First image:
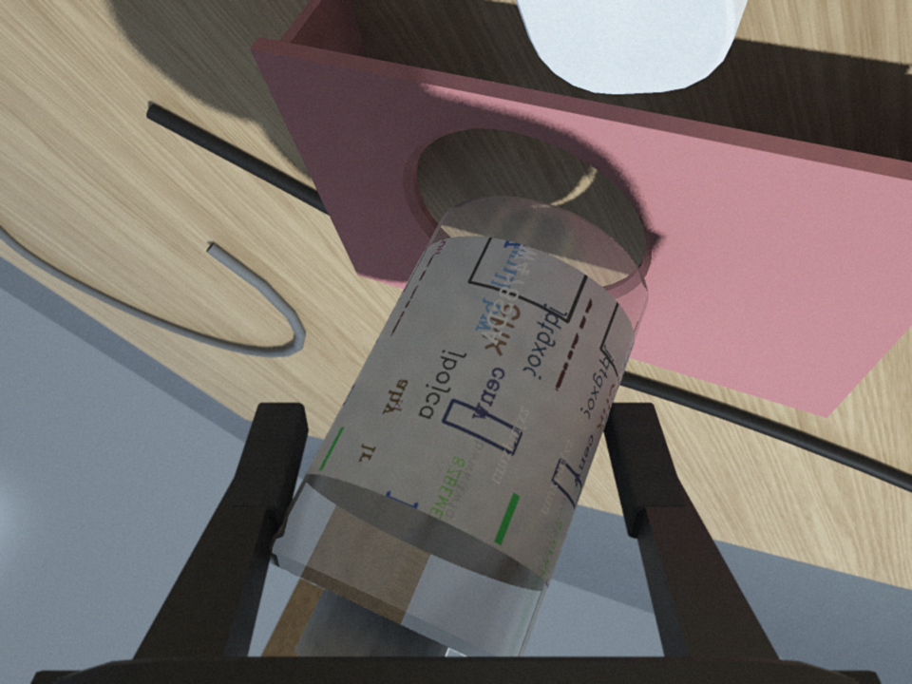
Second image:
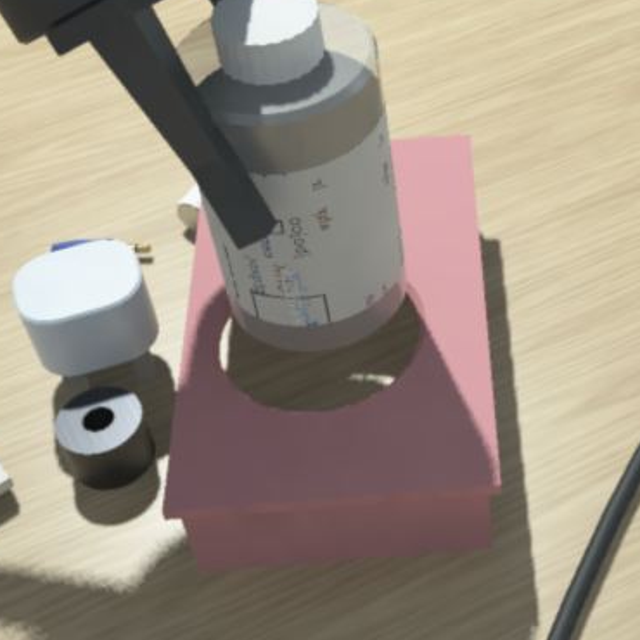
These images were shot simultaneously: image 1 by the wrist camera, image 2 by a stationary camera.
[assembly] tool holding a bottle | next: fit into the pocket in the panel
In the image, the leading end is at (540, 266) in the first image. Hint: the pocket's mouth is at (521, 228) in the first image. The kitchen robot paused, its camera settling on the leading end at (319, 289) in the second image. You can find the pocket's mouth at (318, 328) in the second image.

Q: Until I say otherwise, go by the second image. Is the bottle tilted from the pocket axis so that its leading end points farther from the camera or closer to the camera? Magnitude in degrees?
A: 0 degrees

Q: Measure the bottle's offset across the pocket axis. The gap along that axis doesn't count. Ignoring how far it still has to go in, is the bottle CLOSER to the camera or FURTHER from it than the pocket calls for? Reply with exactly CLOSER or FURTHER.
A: FURTHER

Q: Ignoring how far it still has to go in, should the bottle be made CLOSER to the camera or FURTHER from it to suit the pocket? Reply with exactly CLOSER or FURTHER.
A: CLOSER

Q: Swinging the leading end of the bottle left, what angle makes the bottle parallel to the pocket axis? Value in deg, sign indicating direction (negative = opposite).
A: 0

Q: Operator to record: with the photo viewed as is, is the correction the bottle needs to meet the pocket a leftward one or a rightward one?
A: Leftward

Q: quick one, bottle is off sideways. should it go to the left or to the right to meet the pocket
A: to the left
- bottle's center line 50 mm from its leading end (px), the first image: (460, 448)
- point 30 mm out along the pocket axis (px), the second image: (304, 259)
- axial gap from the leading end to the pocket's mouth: 8.6 mm
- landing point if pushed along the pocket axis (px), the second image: (323, 308)
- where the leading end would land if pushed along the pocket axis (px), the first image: (552, 239)
